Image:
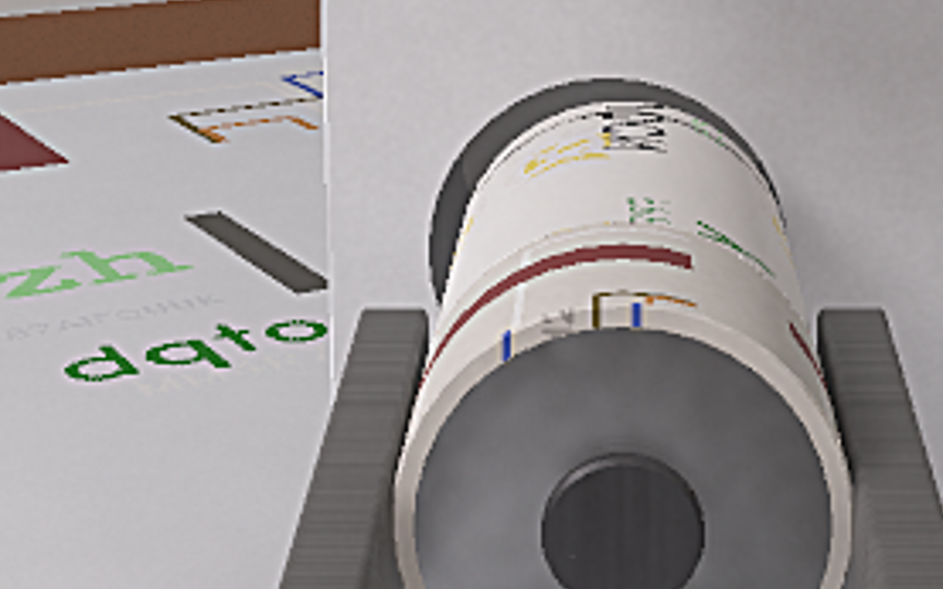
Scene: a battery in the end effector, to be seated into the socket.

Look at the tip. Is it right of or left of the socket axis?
right
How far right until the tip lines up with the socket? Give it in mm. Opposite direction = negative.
-1.2
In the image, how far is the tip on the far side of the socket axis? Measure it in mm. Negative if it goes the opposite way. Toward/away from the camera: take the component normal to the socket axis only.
0.2
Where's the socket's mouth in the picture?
(607,253)
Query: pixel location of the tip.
(623,260)
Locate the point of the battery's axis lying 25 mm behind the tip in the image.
(622,370)
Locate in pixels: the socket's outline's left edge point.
(428,251)
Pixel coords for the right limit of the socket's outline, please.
(786,255)
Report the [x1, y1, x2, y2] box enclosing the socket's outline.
[430, 79, 785, 421]
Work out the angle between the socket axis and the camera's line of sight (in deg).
17
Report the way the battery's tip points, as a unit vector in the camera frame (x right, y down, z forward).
[0.00, -0.18, 0.98]
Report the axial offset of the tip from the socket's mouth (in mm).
1.2
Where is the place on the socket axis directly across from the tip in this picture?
(607,257)
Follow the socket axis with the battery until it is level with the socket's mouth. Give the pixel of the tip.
(623,255)
